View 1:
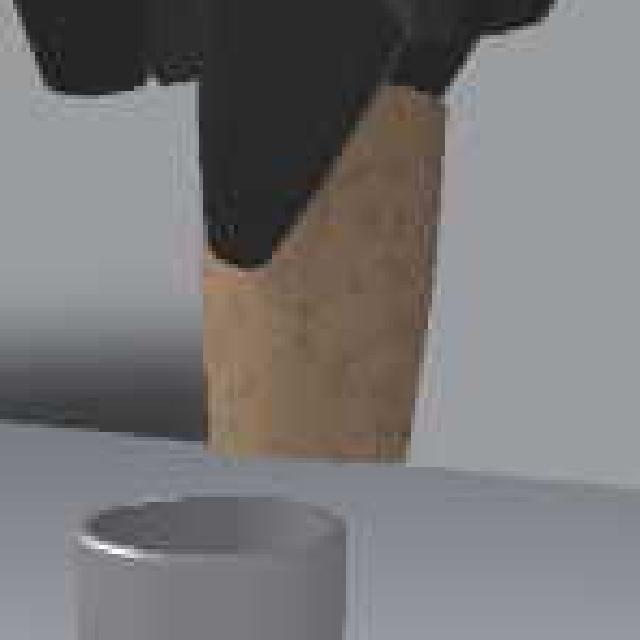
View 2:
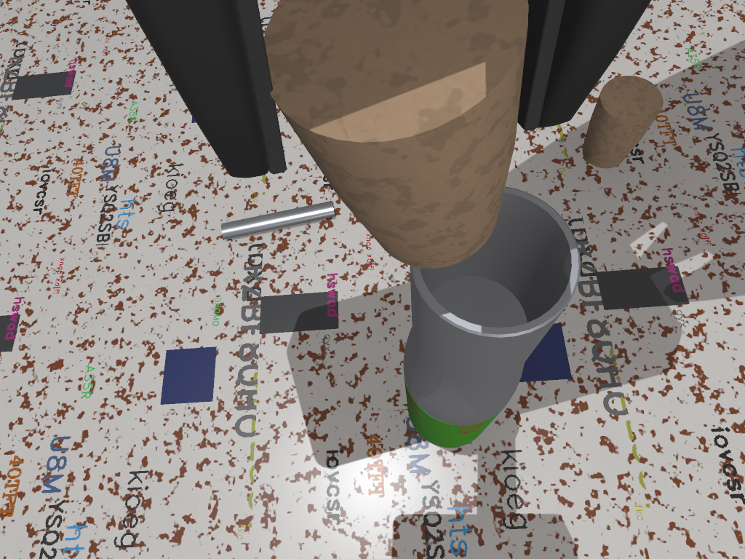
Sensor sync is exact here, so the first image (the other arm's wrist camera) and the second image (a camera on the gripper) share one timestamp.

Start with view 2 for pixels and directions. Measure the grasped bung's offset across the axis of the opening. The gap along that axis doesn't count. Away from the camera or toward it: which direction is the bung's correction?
Toward the camera.
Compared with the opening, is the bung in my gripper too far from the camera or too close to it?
It's too far from the camera.
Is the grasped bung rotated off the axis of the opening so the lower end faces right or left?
Right
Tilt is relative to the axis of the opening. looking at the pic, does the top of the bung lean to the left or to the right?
left
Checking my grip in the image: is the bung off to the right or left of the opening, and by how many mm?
Left, 11.5 mm
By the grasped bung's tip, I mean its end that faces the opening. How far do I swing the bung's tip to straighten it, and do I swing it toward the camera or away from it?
4°, toward the camera
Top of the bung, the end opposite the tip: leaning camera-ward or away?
Camera-ward
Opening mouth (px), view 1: [209, 523]
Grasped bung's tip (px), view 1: [308, 455]
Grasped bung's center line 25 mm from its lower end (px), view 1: [319, 229]
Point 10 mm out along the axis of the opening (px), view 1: [209, 431]
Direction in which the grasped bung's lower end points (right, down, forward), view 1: [-0.05, 1.00, 0.03]
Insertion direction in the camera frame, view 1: [0.01, 0.99, 0.17]
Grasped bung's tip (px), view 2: [433, 209]
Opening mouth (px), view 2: [494, 255]
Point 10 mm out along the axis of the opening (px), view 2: [502, 228]
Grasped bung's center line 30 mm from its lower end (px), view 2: [403, 89]
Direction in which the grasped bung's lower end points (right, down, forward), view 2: [0.22, 0.35, 0.91]
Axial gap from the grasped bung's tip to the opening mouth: 6.4 mm
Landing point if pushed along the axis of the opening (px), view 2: [432, 227]
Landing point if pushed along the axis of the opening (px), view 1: [308, 512]
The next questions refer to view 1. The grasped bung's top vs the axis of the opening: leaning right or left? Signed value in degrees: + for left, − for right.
-3
